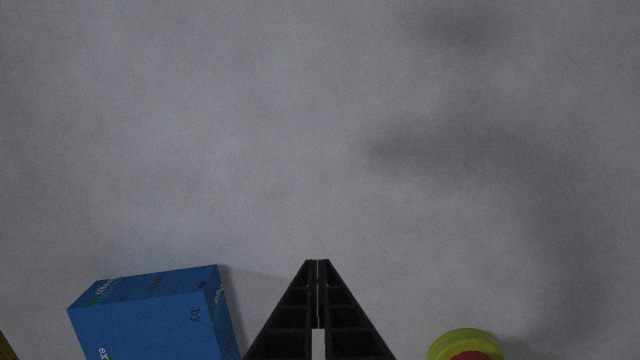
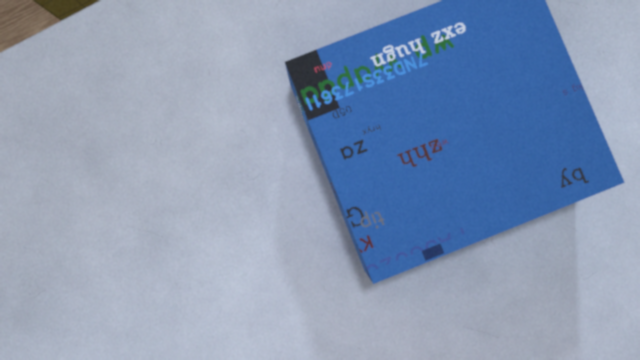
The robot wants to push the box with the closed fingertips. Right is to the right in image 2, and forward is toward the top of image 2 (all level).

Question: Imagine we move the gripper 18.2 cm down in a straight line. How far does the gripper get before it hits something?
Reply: All the way
